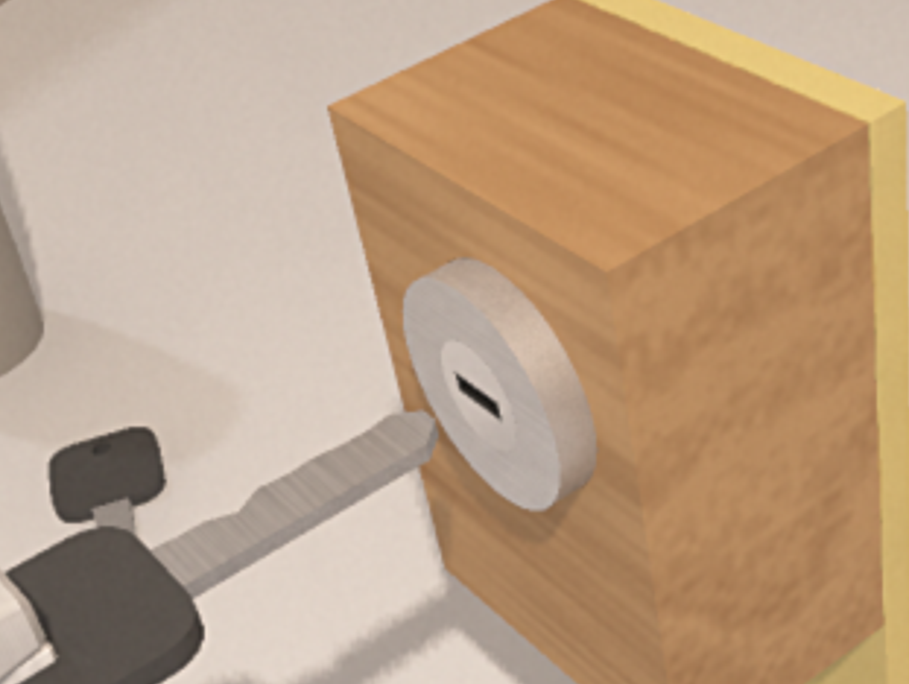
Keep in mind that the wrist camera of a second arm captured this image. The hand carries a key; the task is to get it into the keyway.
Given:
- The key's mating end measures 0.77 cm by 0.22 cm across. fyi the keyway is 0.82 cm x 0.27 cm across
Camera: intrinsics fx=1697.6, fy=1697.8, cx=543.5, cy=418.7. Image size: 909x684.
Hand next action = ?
It's lined up and straight, so push it straight in.

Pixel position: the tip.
[430, 422]

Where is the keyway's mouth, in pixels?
[478, 396]

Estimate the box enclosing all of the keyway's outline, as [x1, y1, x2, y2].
[455, 371, 502, 422]

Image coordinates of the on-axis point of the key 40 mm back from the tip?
[100, 614]

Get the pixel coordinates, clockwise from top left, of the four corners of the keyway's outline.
[455, 371], [498, 402], [502, 422], [459, 390]

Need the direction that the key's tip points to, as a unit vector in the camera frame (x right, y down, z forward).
[0.79, -0.47, 0.40]

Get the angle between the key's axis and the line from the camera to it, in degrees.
70 degrees

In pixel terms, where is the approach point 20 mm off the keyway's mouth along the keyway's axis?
[325, 485]

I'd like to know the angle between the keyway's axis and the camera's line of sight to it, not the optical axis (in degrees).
68 degrees

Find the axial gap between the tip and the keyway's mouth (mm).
6.4 mm

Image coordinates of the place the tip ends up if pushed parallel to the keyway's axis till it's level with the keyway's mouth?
[478, 395]
